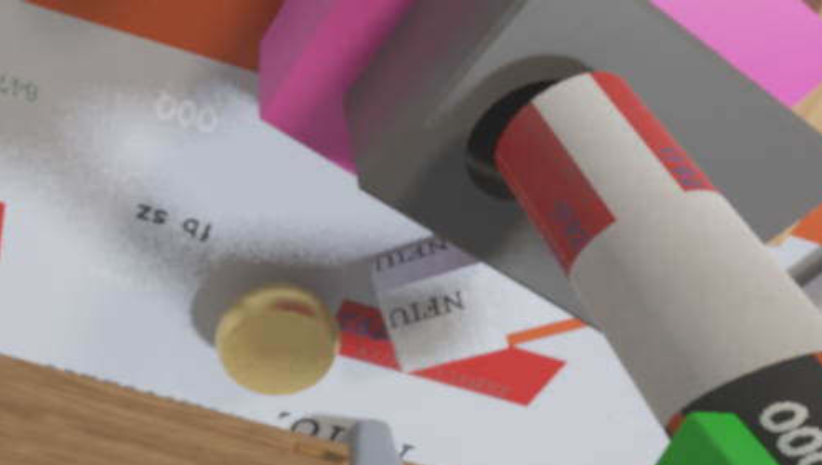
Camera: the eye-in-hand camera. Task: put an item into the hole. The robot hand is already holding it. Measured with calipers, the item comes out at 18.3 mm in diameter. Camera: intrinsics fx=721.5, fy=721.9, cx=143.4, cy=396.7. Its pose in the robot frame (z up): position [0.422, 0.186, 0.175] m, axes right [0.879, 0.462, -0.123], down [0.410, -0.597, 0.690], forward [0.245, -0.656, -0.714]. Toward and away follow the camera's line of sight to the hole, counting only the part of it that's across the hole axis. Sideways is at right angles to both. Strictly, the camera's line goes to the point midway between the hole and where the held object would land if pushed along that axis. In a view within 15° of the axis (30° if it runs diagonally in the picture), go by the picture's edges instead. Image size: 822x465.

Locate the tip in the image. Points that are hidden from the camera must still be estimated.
[559, 128]
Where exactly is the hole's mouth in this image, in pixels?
[532, 144]
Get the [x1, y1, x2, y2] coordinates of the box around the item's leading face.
[494, 70, 628, 178]
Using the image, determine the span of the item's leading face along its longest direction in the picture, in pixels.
153
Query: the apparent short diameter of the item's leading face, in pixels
77
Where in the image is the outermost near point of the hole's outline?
[502, 96]
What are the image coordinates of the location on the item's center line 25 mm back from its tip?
[651, 255]
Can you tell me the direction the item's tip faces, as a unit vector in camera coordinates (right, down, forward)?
[-0.17, -0.84, 0.52]
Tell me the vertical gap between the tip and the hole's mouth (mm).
4.7
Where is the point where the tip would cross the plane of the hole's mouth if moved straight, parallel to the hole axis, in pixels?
[550, 115]
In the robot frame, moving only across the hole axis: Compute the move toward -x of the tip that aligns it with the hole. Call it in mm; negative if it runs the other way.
-1.3
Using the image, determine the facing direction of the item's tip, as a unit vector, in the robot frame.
[-0.36, 0.08, -0.93]
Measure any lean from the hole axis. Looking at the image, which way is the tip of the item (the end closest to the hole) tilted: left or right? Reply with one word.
left
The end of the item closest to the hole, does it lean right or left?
It leans left.
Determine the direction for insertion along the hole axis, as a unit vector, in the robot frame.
[0.00, 0.00, -1.00]
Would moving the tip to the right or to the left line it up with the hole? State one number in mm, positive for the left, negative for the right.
3.8
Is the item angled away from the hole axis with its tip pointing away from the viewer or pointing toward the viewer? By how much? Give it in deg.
22 deg toward
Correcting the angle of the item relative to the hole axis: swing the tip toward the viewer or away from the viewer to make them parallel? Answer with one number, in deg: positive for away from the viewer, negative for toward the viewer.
22
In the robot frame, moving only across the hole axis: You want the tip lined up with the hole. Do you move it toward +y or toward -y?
-y
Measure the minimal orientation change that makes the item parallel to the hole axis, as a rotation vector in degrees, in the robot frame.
[-5, -21, 0]
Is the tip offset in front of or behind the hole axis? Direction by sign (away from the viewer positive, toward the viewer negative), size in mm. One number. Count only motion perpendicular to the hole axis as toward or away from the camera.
-2.6
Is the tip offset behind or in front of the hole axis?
in front
